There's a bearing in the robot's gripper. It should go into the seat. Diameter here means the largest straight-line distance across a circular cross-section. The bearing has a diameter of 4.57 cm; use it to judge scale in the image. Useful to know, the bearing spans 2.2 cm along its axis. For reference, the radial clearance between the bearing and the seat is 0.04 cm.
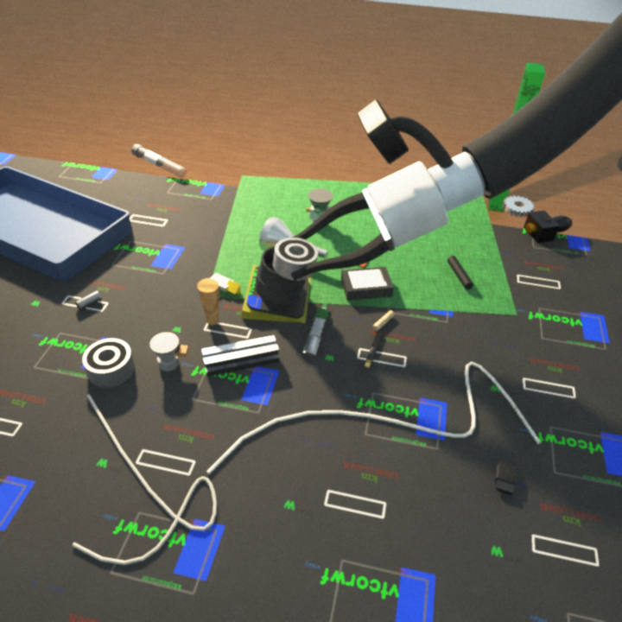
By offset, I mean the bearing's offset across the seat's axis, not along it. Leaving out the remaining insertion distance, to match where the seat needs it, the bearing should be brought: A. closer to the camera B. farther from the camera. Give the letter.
B

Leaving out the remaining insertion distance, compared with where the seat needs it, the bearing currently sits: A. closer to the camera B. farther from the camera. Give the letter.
A

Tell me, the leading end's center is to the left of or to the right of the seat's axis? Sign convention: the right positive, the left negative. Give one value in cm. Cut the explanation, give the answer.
+1.16

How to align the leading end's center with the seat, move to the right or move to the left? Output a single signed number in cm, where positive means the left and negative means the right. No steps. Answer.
+1.16

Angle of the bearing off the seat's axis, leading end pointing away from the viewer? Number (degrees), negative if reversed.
-1

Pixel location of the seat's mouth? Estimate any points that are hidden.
(284, 260)

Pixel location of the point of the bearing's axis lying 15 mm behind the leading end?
(295, 255)

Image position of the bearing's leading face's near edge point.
(291, 279)

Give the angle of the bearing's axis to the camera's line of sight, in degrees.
52

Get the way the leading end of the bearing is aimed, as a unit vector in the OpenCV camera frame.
[-0.14, 0.73, 0.67]

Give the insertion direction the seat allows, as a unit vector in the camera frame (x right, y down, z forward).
[-0.19, 0.70, 0.69]

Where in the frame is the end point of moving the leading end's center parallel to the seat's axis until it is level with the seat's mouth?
(293, 270)

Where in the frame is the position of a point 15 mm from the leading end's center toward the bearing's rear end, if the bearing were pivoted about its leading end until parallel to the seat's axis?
(296, 255)
